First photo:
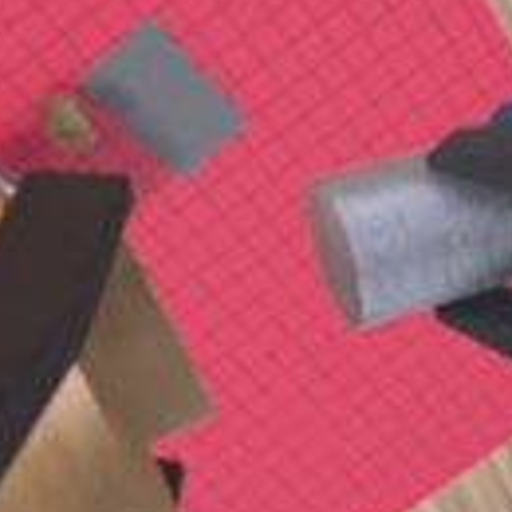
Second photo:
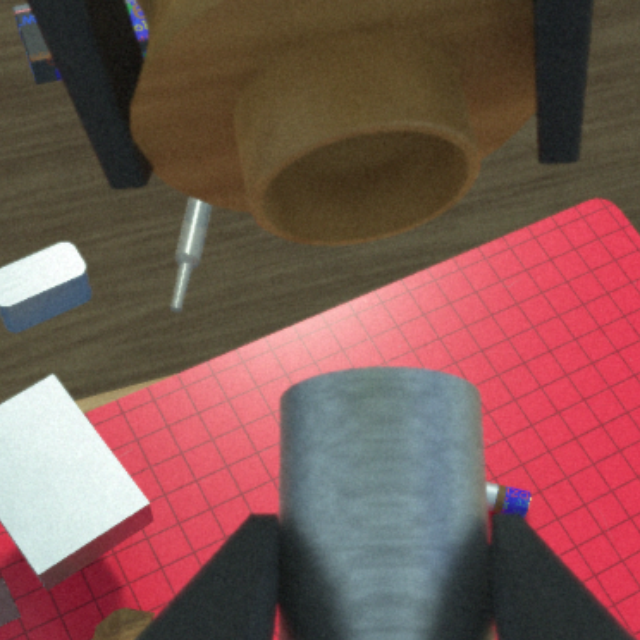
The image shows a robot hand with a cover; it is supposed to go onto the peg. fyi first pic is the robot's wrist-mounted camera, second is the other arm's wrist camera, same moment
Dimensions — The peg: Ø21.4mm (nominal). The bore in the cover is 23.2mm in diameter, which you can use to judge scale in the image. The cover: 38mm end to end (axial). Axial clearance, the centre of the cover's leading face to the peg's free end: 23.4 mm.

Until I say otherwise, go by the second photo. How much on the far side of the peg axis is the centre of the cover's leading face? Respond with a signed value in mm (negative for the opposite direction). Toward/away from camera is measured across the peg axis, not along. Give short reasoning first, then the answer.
The second photo: leading end at [366, 190], peg at [380, 402]
The first photo: leading end at [171, 322], peg at [332, 254]
Let g be the gap along the axis, d the offset away from the second photo's camera, and s the offset to the right in the second photo
s ≈ -0.9 mm
In the second photo it looks 23.3 mm out along the axis: 0.94 g - 0.33 d = 23.3
In the first photo it looks 22.1 mm out along the axis: 0.97 g + 0.2 d - 0.13 s = 22.1
Solving: g = 23.4 mm, d = -3.8 mm
Final answer: -3.8

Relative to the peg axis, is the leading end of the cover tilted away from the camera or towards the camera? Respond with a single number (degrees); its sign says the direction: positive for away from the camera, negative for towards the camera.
+1

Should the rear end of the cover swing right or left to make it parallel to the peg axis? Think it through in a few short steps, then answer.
Leading end at [366, 190]
20 mm back along its center line: [332, 38]
If it were straight, that would be at [362, 38]
The difference has a component of 30.1 px left
At about 8.66 px/mm, that's 30.1 / 8.66 = 3.5 mm
Its rear end leans asin(3.5 / 20) = 10° that way, so its leading end points right
Final answer: right
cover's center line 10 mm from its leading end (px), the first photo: [97, 356]
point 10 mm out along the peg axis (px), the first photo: [262, 274]
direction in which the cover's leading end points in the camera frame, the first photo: [0.87, -0.45, 0.22]
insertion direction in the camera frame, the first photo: [0.90, -0.30, 0.32]
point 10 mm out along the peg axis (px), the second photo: [377, 316]
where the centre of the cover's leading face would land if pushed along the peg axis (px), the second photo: [371, 390]
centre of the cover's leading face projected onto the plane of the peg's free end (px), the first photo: [343, 273]

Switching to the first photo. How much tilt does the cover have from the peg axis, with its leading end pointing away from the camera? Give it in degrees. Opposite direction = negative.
-4
